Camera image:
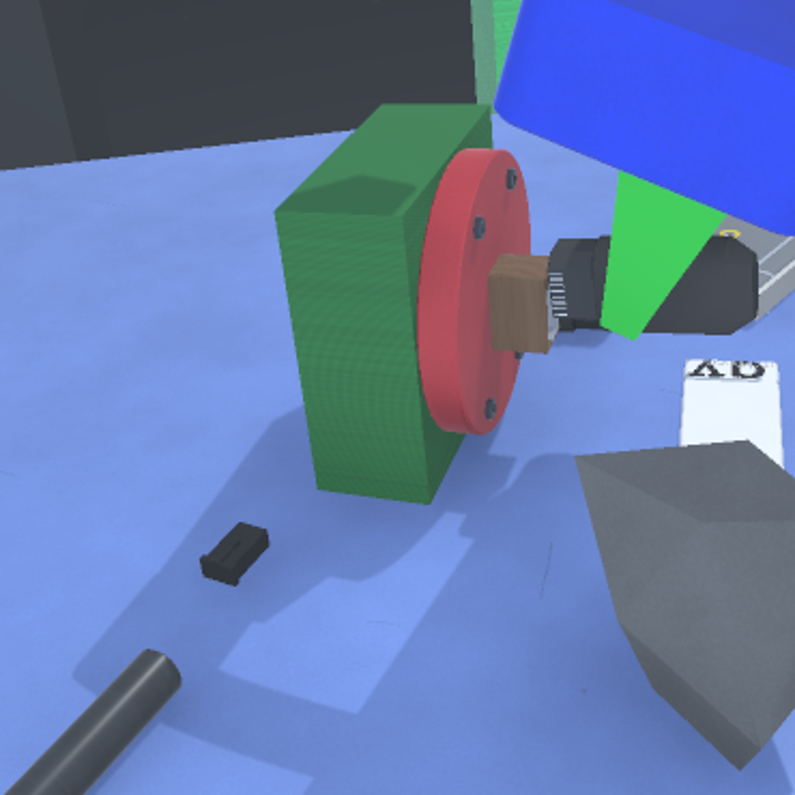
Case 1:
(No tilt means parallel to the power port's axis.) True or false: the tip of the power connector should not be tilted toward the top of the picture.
False
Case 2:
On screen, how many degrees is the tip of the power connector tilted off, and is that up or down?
3°, down
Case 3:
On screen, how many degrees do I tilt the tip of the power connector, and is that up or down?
3°, up
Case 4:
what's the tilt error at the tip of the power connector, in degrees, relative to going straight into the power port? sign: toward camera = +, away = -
-6°
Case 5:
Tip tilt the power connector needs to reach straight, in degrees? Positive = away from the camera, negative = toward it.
-6°
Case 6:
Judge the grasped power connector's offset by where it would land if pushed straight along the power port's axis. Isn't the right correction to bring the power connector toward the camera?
No
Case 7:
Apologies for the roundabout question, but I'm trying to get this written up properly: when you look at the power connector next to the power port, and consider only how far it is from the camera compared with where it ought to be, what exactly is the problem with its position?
It's too close to the camera
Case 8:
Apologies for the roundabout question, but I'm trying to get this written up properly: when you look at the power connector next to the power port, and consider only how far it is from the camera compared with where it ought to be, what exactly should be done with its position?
Move it farther from the camera
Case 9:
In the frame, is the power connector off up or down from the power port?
up
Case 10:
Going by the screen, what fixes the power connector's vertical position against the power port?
Bring it lower
